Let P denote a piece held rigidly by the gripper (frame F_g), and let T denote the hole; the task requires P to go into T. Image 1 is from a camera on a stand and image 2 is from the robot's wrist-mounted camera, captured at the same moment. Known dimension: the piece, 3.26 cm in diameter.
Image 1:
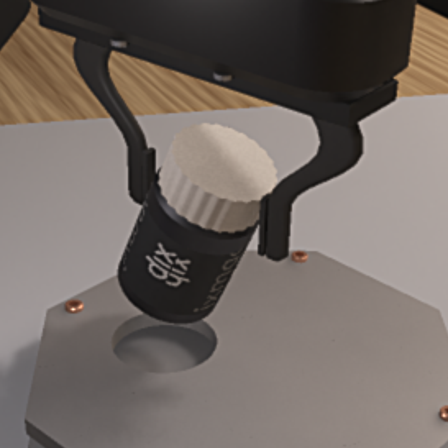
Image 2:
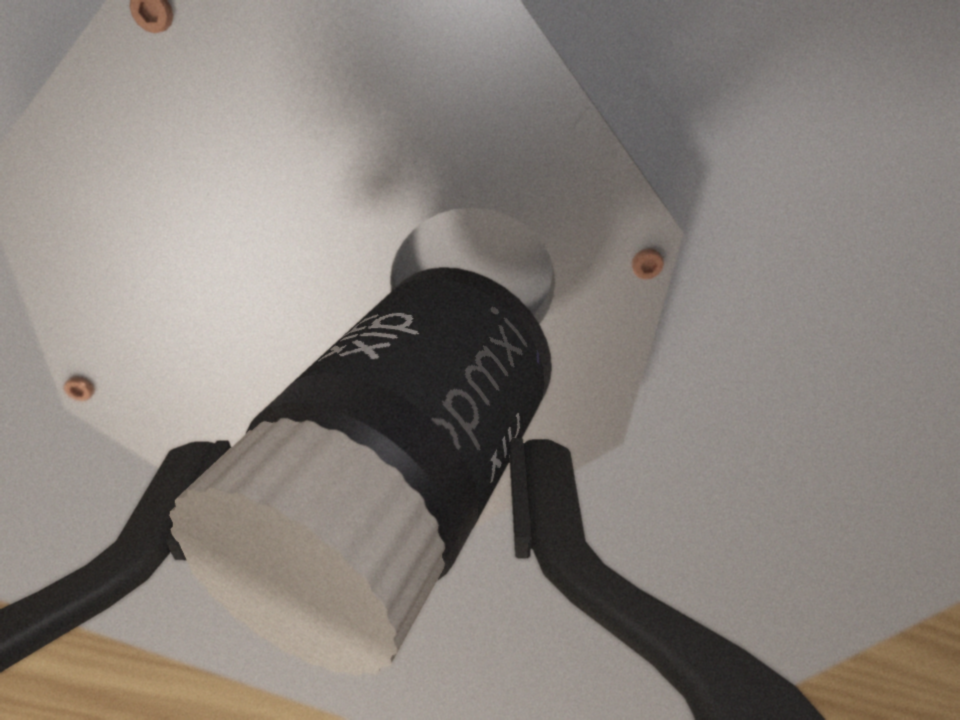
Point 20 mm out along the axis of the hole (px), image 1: [163, 288]
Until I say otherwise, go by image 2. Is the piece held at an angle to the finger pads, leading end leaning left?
No
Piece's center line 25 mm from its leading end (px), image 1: [192, 232]
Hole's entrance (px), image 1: [164, 340]
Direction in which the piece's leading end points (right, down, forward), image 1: [-0.38, 0.63, 0.67]
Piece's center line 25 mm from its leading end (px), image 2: [401, 431]
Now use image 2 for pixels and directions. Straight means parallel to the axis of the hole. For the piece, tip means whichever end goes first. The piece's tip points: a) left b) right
b
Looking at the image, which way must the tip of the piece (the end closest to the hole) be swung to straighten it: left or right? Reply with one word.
left
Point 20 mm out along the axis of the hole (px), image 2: [471, 339]
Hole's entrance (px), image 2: [472, 286]
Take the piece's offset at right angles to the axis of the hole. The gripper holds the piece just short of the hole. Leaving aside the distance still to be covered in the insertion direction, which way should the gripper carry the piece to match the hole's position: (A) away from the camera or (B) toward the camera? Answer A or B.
B
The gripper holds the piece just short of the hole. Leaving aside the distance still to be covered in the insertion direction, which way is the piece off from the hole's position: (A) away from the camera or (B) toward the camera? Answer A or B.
A
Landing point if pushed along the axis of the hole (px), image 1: [167, 340]
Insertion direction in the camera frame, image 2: [0.00, -0.57, 0.82]
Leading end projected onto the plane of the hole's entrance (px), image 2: [470, 290]
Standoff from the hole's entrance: 21 mm
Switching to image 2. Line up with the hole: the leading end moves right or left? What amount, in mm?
0 mm
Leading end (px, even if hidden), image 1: [166, 286]
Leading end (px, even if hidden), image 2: [468, 345]
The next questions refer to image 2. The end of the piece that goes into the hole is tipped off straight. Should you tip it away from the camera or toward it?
away
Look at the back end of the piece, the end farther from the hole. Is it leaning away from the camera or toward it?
Away
